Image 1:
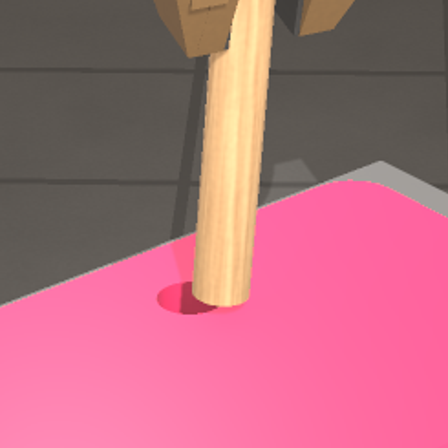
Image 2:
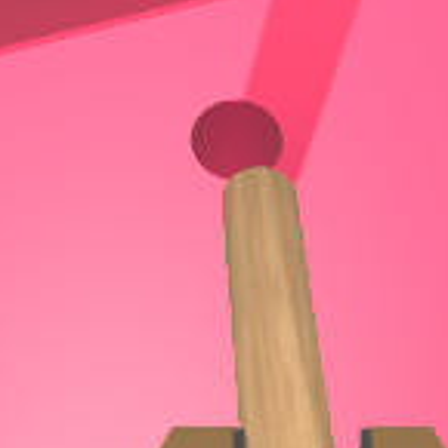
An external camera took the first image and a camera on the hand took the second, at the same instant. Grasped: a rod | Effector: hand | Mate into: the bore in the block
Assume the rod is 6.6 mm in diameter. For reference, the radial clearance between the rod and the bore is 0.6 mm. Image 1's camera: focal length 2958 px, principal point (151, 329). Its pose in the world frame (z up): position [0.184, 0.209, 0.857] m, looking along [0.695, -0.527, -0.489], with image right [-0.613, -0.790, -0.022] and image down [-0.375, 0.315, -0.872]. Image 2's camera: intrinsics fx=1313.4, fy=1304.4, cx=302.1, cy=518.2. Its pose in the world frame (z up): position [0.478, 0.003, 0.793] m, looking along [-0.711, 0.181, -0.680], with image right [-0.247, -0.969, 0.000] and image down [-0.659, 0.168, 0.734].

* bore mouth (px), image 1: (190, 297)
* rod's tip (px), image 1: (220, 292)
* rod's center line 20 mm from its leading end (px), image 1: (233, 133)
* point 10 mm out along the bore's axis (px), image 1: (189, 221)
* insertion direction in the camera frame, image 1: [0.02, 0.87, 0.49]
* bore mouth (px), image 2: (236, 141)
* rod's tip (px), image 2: (259, 200)
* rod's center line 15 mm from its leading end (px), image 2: (271, 307)
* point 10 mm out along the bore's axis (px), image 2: (232, 207)
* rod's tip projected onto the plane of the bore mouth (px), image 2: (259, 185)
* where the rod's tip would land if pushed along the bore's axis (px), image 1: (220, 310)

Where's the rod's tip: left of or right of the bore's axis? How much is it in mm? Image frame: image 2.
2 mm right

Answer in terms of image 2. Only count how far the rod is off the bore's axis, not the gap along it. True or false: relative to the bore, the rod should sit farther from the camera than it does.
False

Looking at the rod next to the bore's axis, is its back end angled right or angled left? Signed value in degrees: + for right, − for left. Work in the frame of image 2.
5

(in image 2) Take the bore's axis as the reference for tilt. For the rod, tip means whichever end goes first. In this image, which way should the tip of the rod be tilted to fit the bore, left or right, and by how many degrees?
Right, 5 degrees

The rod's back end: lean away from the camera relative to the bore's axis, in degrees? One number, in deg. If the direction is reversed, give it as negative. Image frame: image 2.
0
